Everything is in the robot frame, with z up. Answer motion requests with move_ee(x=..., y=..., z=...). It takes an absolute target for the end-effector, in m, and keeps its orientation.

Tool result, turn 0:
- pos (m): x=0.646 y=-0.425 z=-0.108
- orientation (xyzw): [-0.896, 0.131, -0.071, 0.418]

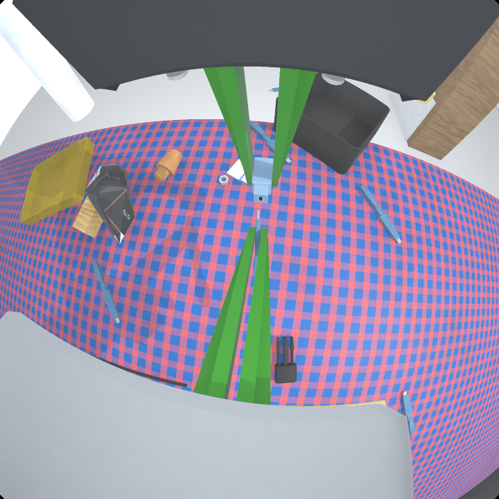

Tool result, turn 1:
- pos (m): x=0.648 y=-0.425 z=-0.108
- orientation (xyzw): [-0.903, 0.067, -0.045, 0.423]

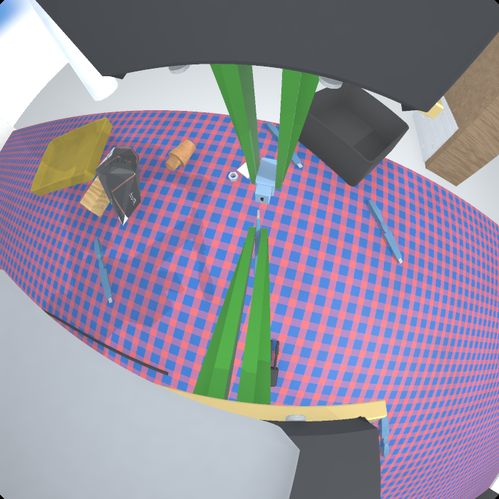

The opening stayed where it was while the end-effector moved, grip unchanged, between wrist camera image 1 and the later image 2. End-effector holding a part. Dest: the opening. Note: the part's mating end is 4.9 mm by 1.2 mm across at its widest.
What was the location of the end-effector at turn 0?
x=0.646 y=-0.425 z=-0.108
